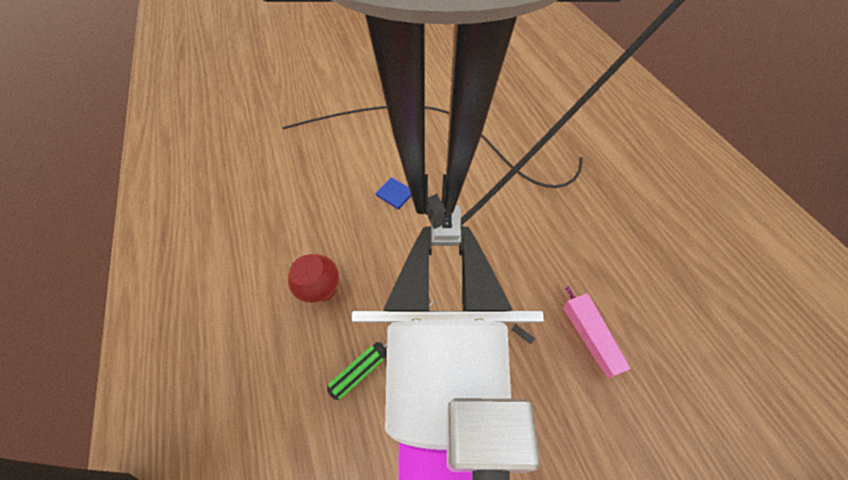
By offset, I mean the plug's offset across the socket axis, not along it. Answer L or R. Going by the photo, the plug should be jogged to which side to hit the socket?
R
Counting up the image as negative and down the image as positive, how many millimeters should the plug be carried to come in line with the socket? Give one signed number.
-0.9 mm
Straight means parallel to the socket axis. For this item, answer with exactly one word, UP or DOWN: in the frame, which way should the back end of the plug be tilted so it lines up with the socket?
DOWN
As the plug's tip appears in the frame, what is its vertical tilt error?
Tip tilted down
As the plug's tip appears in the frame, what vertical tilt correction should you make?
Tip tilted up
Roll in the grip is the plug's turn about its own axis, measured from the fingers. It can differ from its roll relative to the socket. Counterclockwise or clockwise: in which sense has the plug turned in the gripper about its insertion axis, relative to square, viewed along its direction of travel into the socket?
Counterclockwise
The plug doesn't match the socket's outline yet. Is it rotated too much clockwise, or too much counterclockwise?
It's rotated too much counterclockwise.
